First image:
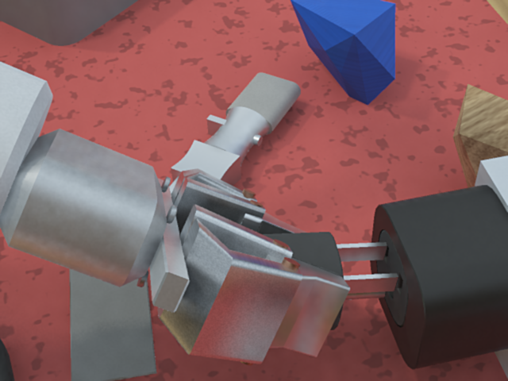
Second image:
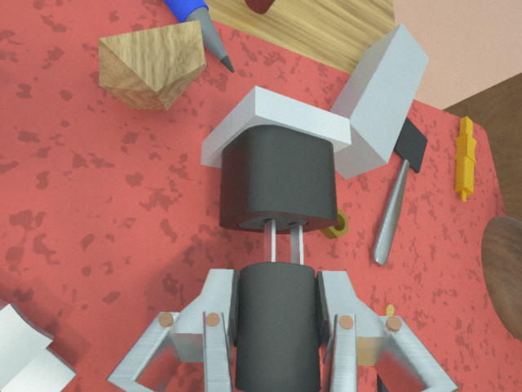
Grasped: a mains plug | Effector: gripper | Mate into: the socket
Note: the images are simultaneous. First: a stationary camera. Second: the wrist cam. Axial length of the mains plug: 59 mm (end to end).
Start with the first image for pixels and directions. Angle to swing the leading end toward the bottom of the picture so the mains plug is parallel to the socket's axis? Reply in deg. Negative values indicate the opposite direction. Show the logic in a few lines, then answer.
Leading end at (387, 277)
10 mm back along its center line: (356, 279)
If it were straight, that would be at (356, 283)
The difference has a component of 4.6 px toward the top of the picture
At about 3.3 px/mm, that's 4.6 / 3.3 = 1.4 mm
Its rear end leans asin(1.4 / 10) = 8° that way, so its leading end points toward the bottom of the picture
Answer: -8
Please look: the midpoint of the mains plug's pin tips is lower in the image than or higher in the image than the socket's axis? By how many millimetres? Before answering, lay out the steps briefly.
Leading end at (387, 277), socket at (391, 278)
Gap along the axis ≈ 1.7 mm
Pushed straight in, it lands at (393, 276)
Its miss has a component of 1.7 px toward the top of the picture
Scale that way ≈ 3.26 px/mm
Offset = 1.7 / 3.26 = 0.5 mm
Answer: Higher, 0.5 mm
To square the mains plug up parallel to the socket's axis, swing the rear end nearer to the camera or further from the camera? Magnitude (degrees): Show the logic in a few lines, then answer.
If it were straight, the mains plug would be seen about 75° from end-on
It's seen about 72° from end-on
Its rear end leans 75 - 72 = 3° nearer to the camera, so its leading end points further from the camera
Answer: Further, 3°
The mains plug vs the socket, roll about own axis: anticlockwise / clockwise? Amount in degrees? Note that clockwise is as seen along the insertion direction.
Anticlockwise, 3°
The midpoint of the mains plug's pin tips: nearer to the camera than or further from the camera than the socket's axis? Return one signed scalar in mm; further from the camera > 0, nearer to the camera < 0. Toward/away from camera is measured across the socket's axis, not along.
-2.4
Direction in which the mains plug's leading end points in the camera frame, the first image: [0.99, -0.03, 0.15]
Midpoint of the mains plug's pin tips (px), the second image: (276, 227)
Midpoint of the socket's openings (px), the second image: (272, 224)
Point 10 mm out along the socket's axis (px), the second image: (272, 247)
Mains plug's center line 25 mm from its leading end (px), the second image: (277, 288)
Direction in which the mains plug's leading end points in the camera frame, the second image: [0.02, -0.91, 0.42]
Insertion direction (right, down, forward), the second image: [0.00, -0.96, 0.28]
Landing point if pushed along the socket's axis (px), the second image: (276, 223)
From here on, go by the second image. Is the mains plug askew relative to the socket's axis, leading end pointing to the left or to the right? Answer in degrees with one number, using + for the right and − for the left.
0
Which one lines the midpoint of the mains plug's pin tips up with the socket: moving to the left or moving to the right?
Left
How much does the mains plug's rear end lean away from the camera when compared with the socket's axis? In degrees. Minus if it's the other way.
-9
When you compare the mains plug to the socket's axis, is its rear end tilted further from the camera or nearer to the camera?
Nearer
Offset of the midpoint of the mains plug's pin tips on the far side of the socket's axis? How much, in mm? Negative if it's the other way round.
-1.4
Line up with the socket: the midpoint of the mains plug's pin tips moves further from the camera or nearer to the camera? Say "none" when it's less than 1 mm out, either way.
Further
